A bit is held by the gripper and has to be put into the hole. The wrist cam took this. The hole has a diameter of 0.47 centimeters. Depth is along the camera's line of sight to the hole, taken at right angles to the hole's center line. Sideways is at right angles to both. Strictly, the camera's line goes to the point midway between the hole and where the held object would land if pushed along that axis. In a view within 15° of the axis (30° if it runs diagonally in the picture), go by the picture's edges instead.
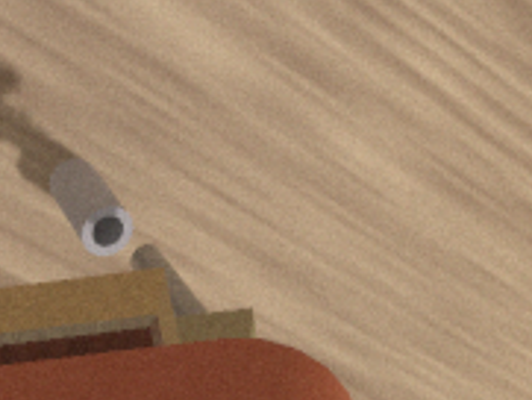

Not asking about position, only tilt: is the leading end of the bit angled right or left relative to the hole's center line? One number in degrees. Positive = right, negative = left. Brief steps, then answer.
Leading end at (144, 257)
10 mm back along its center line: (170, 291)
If it were straight, that would be at (169, 292)
The difference has a component of 1.3 px right
At about 7.85 px/mm, that's 1.3 / 7.85 = 0.2 mm
Its rear end leans asin(0.2 / 10) = 1° that way, so its leading end points left
Final answer: -1

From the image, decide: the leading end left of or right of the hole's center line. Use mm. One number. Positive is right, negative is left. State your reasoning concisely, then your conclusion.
Leading end at (144, 257), hole at (107, 231)
Gap along the axis ≈ 10.1 mm
Pushed straight in, it lands at (121, 226)
Its miss has a component of 14.2 px right
Scale that way ≈ 7.13 px/mm
Offset = 14.2 / 7.13 = 2.0 mm
Final answer: 2.0
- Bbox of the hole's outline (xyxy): [91, 216, 123, 246]
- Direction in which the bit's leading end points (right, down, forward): [-0.43, -0.23, 0.87]
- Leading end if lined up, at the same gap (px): (129, 263)
